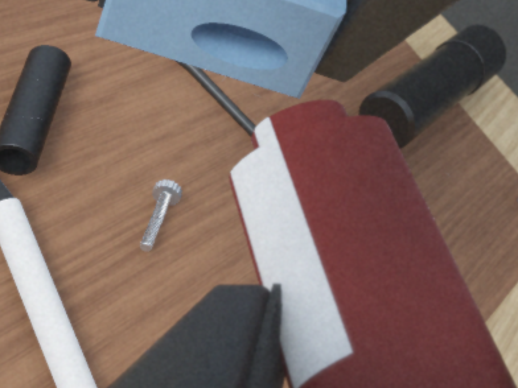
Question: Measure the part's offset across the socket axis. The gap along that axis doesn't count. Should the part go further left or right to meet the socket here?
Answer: left

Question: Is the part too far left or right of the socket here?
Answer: right

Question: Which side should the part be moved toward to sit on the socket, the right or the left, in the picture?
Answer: left

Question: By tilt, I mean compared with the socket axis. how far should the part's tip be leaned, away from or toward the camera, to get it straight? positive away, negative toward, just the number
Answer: -6°

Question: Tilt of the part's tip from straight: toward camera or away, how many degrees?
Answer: Away, 6°

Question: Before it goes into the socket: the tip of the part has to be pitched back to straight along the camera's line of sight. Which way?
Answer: Toward the lens

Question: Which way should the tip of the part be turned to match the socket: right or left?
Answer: Right

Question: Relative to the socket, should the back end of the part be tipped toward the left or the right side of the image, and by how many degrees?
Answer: Toward the left side, 17 degrees

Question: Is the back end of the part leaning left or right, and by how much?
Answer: Right, 17°

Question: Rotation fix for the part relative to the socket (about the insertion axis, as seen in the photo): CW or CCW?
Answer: CW

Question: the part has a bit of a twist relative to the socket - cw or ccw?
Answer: ccw

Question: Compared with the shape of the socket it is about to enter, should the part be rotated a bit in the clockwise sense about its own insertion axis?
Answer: Yes

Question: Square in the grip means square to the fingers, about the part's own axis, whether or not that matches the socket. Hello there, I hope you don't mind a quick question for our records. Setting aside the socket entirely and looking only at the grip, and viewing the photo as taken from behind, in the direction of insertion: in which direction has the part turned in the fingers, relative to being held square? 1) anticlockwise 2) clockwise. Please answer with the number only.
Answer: 1
